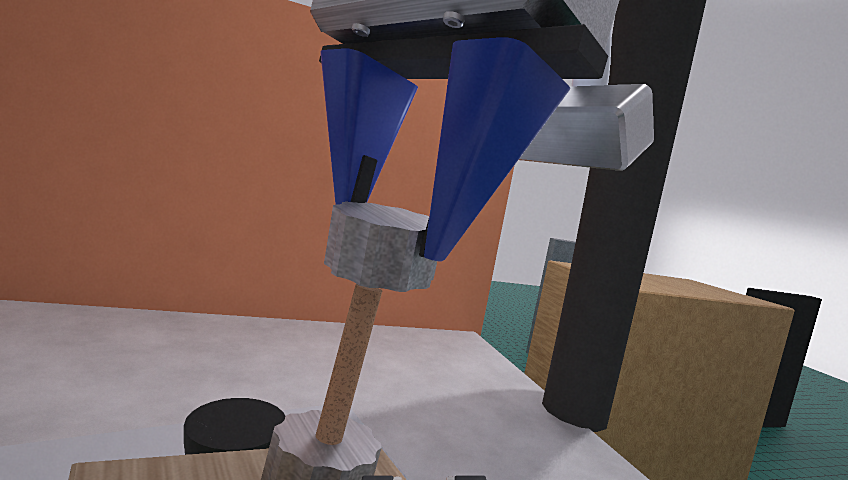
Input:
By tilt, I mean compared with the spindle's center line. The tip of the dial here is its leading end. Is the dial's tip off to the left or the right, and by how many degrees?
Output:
The right, 4°
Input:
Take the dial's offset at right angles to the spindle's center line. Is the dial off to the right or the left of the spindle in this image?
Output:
The right
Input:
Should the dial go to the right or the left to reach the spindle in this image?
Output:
The left
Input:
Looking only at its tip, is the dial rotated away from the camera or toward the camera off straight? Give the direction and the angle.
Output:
Away from the camera, 9°
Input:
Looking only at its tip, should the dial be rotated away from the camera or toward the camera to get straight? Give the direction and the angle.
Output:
Toward the camera, 9°
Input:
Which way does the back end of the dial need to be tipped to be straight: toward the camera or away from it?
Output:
The back end needs to be tipped away from the camera.
